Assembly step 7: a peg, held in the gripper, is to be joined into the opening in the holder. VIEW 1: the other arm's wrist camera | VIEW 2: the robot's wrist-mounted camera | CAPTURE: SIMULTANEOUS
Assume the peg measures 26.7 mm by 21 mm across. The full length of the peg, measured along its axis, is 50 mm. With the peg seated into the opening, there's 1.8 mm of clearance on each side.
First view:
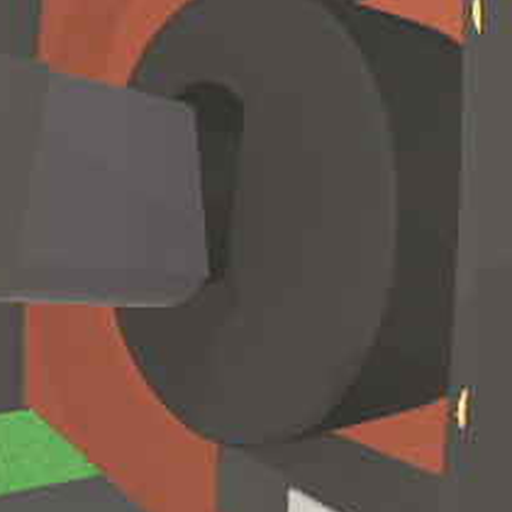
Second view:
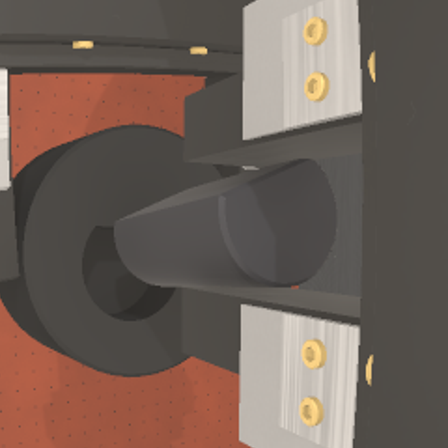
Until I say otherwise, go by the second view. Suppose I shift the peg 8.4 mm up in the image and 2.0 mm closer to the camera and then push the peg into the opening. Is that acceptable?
Not yet. That move goes the wrong way. Swing the peg's back end 4.1 deg down in the image and 7.1 deg farther from the camera, pivoting on its leading end. Turn it 26.2 deg clockwise, as seen from its back end. Shift the peg 8.4 mm down in the image and 2.0 mm closer to the camera. Then slide it straight in.

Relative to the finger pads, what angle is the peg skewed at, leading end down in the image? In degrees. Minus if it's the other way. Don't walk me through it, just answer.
4.1
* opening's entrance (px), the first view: (196, 182)
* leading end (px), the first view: (167, 205)
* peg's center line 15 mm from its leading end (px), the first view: (69, 191)
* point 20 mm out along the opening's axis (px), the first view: (73, 179)
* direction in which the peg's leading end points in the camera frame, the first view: [0.70, 0.05, 0.71]
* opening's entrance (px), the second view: (134, 264)
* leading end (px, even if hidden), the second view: (162, 233)
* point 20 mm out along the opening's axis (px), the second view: (176, 268)
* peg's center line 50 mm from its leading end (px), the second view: (285, 212)
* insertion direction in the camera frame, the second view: [-0.62, -0.07, 0.78]
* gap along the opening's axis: 10.1 mm
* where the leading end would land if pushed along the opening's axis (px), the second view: (142, 232)
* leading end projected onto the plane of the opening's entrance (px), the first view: (228, 206)

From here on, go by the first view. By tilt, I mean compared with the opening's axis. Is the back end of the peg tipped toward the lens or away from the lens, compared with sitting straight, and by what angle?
Toward the lens, 5.2°

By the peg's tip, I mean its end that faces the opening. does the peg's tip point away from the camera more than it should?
yes

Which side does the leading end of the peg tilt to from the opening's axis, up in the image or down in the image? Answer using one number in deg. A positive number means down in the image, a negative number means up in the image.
6.4

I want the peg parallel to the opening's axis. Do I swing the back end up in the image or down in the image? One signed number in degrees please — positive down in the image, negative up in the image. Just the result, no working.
6.4
